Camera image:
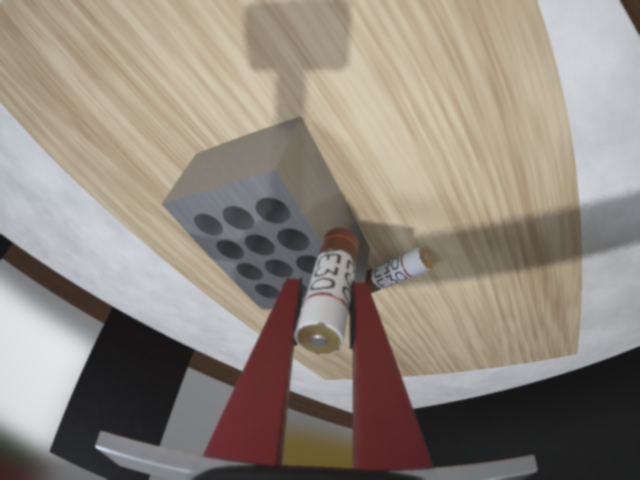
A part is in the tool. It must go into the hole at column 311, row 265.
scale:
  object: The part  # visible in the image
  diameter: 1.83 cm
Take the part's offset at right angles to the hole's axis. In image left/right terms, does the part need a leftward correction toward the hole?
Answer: Yes
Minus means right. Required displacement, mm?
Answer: 12.7 mm
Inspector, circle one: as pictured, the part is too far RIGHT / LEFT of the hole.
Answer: Right
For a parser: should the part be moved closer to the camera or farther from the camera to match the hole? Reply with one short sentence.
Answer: It should be moved farther from the camera.
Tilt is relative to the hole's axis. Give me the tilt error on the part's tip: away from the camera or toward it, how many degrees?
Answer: Away from the camera, 17°
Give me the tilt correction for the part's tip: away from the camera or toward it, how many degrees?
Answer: Toward the camera, 17°
